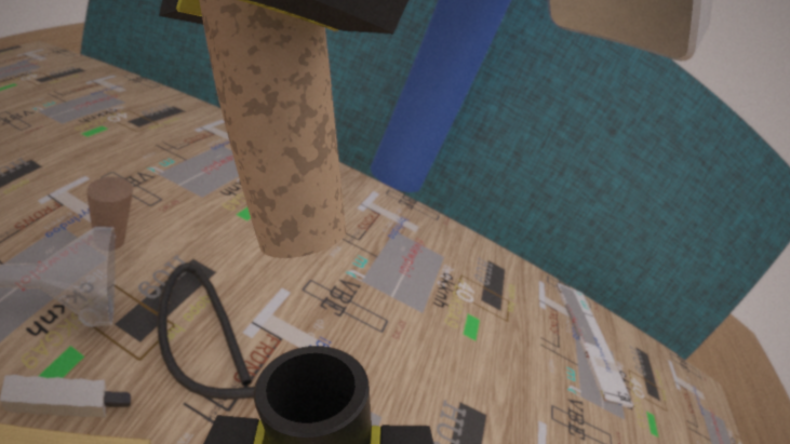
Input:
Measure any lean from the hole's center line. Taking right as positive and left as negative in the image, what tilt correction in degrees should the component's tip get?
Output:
-4°

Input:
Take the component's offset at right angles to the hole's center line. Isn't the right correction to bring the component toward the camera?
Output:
Yes

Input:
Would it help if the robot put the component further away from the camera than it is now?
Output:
No

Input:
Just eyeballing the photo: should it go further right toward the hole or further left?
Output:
It should go further left.

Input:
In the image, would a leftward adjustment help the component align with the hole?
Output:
Yes

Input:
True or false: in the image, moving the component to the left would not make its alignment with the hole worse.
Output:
True

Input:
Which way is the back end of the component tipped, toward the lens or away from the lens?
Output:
Away from the lens
